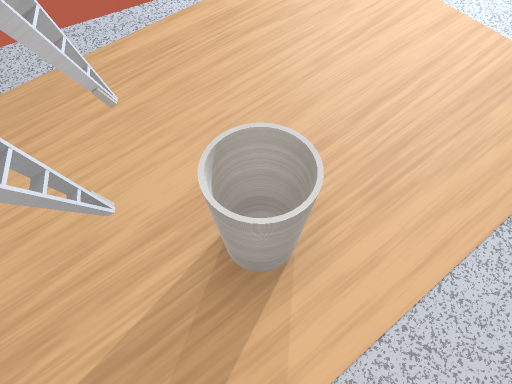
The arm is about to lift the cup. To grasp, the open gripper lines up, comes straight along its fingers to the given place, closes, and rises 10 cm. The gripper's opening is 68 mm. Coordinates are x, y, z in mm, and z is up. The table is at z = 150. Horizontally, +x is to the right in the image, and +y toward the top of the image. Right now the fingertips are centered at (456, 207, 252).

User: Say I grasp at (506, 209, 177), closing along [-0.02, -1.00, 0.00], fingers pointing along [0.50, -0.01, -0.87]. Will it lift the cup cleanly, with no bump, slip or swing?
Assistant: No
